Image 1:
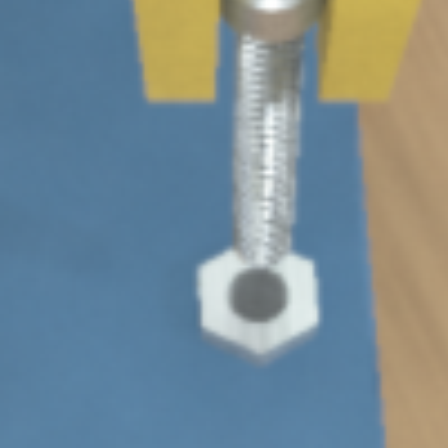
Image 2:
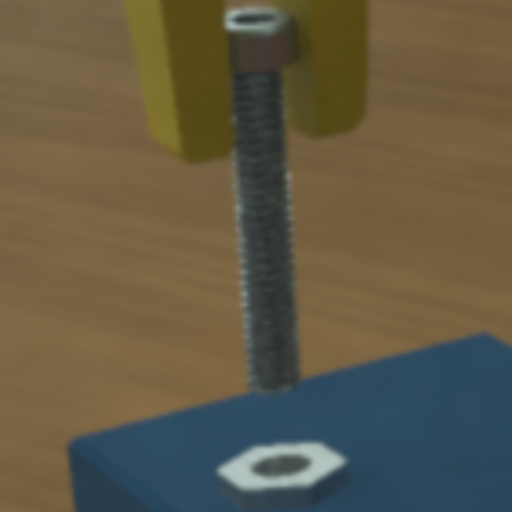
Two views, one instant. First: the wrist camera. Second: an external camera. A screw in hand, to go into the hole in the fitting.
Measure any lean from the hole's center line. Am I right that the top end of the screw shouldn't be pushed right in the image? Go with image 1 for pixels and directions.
No

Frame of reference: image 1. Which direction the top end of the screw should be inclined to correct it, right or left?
It should be inclined to the right.

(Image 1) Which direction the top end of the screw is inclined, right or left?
It is inclined to the left.

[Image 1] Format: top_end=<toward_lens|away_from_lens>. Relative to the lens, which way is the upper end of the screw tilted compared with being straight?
top_end=away_from_lens
